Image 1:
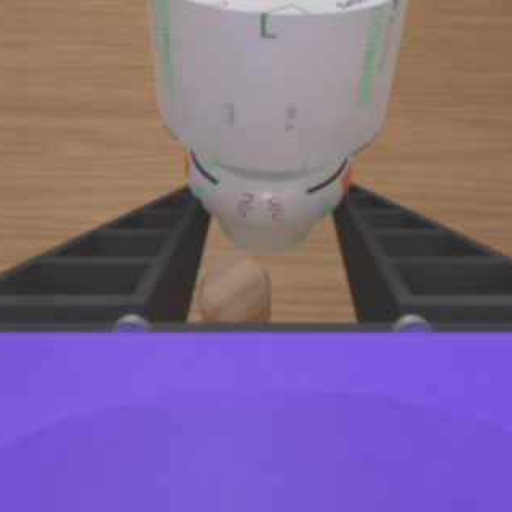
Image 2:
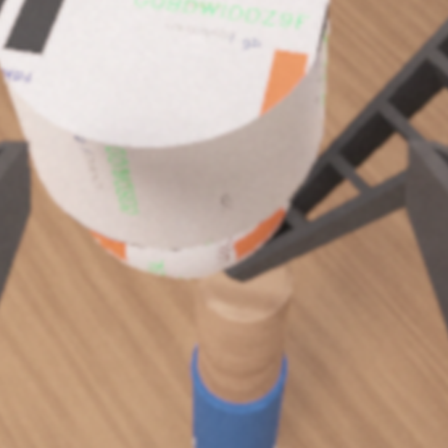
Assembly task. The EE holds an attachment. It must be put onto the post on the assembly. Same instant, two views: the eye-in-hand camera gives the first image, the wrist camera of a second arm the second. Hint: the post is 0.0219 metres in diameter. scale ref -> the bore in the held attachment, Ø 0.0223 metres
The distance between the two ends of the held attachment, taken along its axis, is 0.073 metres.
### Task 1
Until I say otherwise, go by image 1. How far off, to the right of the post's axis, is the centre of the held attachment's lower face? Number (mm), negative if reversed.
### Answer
9.5

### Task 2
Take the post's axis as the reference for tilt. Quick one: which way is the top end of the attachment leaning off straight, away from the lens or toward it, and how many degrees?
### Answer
Away from the lens, 3°

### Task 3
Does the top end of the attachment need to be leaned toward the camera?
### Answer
Yes

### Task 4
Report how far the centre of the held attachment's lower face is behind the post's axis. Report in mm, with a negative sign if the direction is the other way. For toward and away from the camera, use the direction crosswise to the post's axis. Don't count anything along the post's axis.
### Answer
7.5

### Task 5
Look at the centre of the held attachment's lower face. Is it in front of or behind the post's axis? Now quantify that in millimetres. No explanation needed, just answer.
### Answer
7.5 mm behind

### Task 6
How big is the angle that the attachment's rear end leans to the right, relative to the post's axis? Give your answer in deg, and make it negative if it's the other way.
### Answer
2

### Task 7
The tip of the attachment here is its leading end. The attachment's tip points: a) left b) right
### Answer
a

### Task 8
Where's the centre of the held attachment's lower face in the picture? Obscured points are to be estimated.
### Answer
(266, 215)

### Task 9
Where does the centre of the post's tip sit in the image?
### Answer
(234, 282)

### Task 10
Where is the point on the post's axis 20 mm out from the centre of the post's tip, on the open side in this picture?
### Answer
(232, 239)

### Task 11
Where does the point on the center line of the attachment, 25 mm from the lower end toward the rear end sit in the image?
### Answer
(269, 146)

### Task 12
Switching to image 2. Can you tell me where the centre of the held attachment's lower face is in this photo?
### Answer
(191, 217)

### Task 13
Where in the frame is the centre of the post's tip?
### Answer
(245, 271)

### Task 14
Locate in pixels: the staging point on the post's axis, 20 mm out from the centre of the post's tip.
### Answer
(247, 228)

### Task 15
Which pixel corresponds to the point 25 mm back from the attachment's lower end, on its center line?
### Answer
(182, 156)

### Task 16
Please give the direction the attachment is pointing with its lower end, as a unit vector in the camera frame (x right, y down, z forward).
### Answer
[0.05, 0.66, 0.75]

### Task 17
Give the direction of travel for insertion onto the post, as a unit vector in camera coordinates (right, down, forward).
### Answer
[-0.01, 0.67, 0.74]

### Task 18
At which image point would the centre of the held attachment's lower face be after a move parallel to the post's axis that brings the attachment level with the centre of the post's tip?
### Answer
(192, 261)

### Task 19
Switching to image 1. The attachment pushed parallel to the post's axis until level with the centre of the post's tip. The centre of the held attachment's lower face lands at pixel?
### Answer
(265, 259)
